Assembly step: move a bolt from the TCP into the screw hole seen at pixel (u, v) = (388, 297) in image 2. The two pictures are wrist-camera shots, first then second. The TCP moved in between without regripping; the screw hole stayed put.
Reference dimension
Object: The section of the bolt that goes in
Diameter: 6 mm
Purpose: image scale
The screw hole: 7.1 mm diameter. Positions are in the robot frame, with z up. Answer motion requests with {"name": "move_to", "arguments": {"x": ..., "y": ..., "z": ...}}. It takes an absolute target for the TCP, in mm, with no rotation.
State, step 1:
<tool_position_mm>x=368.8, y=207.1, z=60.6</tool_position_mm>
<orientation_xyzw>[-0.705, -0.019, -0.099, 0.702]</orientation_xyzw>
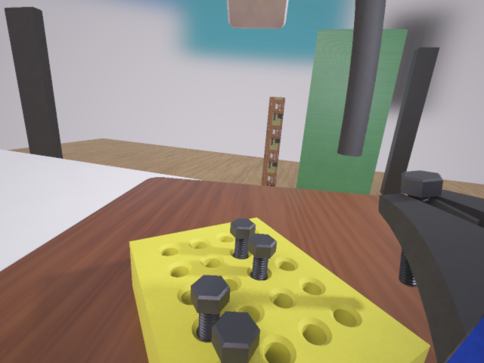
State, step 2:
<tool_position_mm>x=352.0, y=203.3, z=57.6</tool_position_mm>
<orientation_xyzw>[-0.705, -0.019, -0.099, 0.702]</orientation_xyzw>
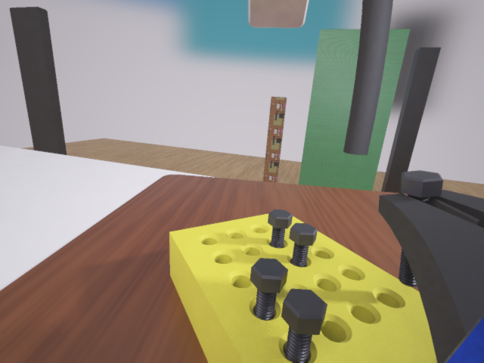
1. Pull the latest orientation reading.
[-0.705, -0.019, -0.099, 0.702]
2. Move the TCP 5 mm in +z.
{"name": "move_to", "arguments": {"x": 352.0, "y": 203.3, "z": 62.6}}
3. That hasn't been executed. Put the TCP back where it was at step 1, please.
{"name": "move_to", "arguments": {"x": 368.8, "y": 207.1, "z": 60.6}}
